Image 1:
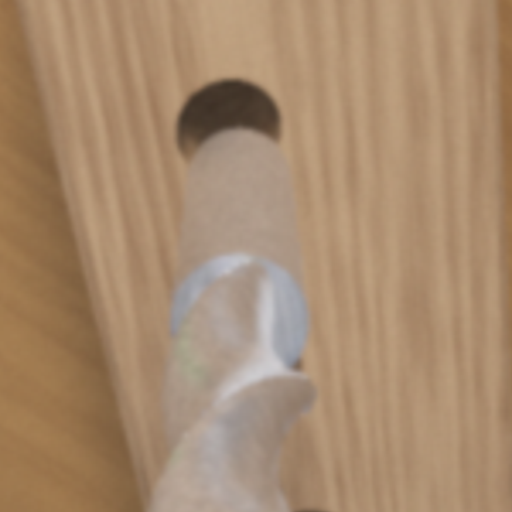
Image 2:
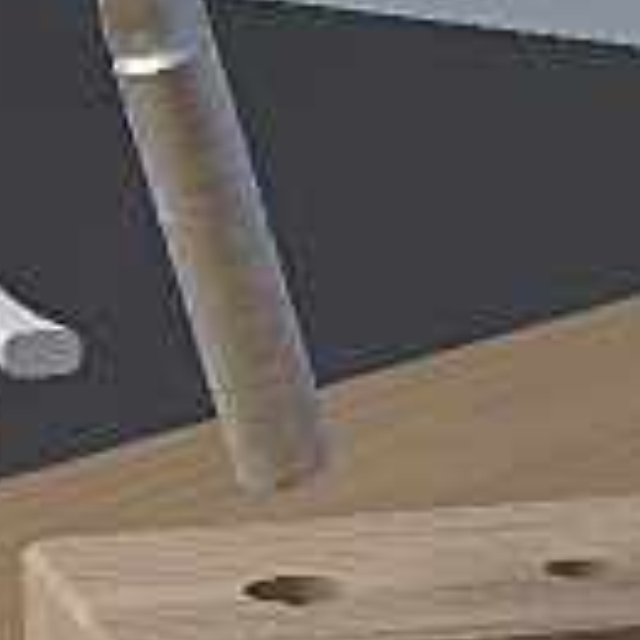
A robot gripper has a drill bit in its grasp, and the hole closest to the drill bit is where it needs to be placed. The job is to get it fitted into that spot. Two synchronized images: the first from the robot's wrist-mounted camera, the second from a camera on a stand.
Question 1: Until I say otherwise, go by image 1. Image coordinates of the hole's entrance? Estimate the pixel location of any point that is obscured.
[228, 130]

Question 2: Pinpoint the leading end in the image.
[239, 179]

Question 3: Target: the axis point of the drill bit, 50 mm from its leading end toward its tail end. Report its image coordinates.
[239, 298]

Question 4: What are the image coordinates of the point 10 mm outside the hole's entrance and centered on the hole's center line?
[239, 167]

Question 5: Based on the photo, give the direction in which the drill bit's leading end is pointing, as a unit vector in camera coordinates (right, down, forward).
[0.00, -0.48, 0.88]

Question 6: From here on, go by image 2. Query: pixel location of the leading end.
[288, 472]

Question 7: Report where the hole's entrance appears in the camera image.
[299, 589]

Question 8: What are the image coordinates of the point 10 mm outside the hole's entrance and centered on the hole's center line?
[299, 514]

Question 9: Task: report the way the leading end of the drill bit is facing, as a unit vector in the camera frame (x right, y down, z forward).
[0.18, 0.88, 0.44]

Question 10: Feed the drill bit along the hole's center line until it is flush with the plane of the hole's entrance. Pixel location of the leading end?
[289, 591]

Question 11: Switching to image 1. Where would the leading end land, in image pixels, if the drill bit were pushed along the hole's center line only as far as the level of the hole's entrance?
[222, 120]

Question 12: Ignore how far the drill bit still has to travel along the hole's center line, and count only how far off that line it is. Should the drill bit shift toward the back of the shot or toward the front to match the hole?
Toward the back

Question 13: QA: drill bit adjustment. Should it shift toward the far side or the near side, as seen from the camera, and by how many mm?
Far side, 1.6 mm

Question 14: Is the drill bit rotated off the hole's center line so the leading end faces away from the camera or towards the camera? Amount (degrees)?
away, 17 degrees

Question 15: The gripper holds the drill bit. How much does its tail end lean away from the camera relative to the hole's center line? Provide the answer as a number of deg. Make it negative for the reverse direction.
-17

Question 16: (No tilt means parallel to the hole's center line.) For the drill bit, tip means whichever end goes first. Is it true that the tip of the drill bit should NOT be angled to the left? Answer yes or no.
no

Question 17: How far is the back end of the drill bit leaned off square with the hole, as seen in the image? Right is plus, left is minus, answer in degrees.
-4°
